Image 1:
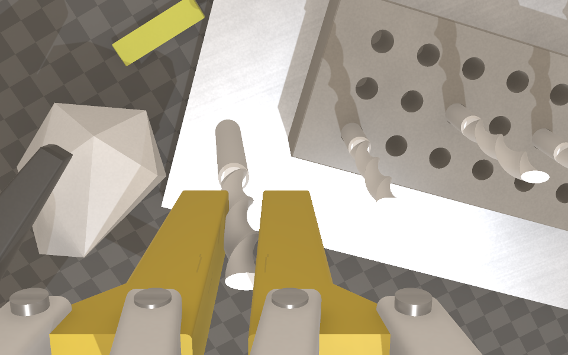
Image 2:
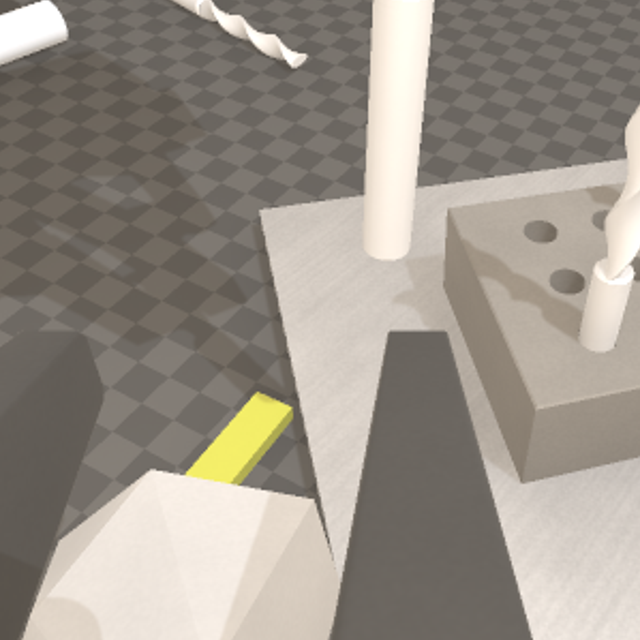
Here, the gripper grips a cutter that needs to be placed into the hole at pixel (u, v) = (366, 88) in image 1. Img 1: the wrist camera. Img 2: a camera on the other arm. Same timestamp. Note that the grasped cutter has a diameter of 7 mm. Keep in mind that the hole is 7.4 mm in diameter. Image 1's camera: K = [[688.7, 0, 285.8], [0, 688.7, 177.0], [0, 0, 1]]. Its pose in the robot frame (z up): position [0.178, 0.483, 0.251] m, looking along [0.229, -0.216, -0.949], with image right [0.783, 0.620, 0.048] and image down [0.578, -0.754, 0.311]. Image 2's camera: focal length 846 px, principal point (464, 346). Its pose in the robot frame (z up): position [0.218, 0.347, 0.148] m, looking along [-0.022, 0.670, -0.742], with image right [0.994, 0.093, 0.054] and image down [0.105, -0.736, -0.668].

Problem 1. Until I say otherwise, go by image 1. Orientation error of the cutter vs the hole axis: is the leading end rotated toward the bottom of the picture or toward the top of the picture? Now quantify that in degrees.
Up, 1°
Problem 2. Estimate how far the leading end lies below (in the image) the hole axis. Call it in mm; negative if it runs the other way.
+5.4
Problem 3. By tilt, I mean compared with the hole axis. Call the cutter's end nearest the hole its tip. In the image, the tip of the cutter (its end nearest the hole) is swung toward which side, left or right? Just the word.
left
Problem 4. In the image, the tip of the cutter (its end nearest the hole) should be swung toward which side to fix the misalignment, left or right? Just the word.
right
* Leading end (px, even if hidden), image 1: (227, 130)
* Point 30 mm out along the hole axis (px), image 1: (383, 108)
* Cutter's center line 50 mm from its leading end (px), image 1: (235, 194)
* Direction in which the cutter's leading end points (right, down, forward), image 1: [-0.11, -0.33, 0.94]
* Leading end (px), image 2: (385, 248)
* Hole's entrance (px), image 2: (567, 281)
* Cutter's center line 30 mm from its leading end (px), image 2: (399, 61)
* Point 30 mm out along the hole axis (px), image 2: (592, 156)
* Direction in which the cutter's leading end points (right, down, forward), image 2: [-0.12, 0.68, 0.73]
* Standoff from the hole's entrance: 32.2 mm
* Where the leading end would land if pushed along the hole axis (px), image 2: (388, 386)
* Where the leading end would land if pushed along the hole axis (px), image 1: (231, 106)
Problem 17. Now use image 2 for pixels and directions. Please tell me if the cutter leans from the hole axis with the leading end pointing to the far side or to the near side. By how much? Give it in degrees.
Near side, 1°
